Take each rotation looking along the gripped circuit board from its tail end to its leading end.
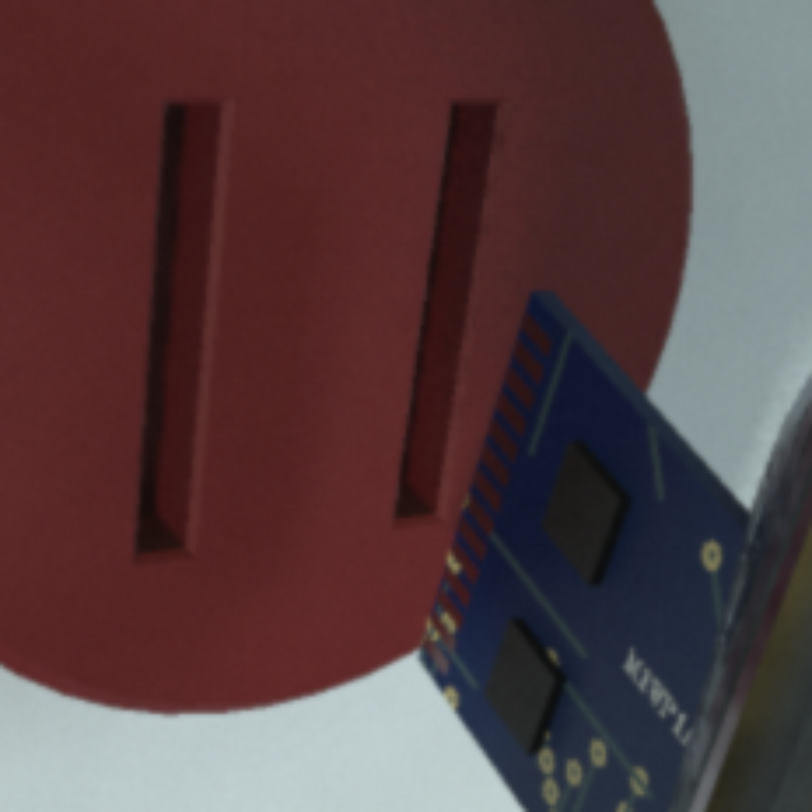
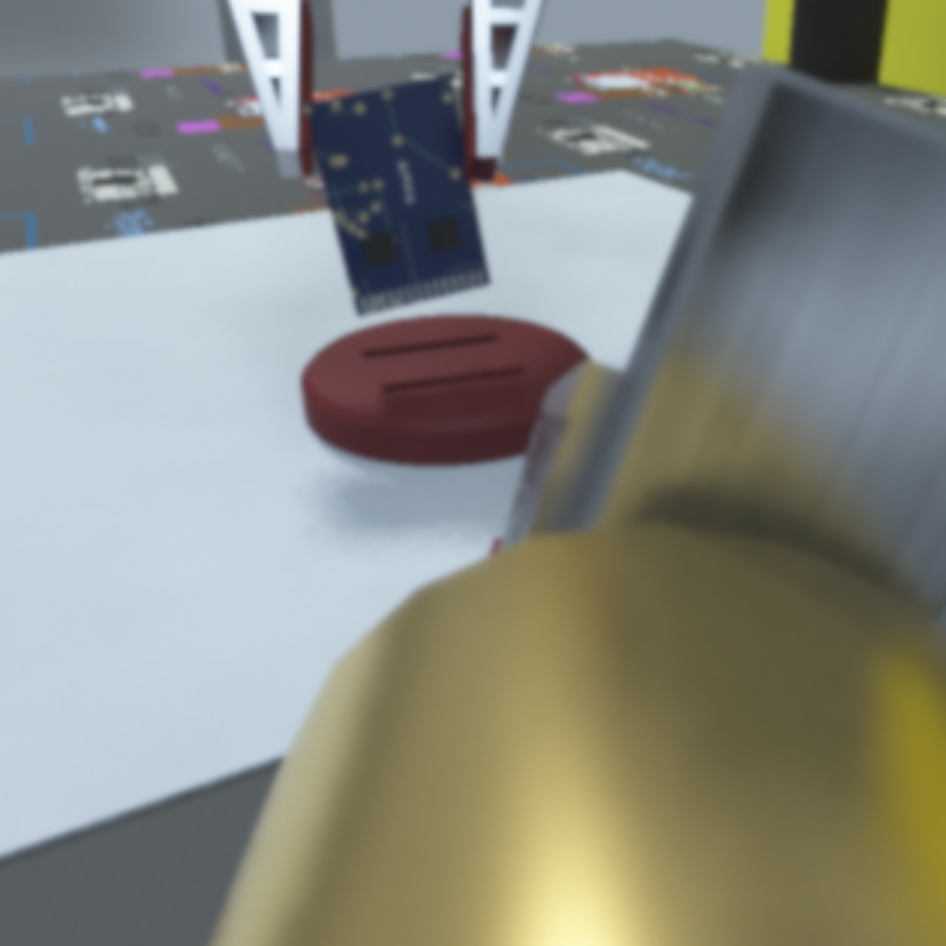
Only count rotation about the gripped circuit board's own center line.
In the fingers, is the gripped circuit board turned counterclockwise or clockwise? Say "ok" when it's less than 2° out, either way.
Counterclockwise
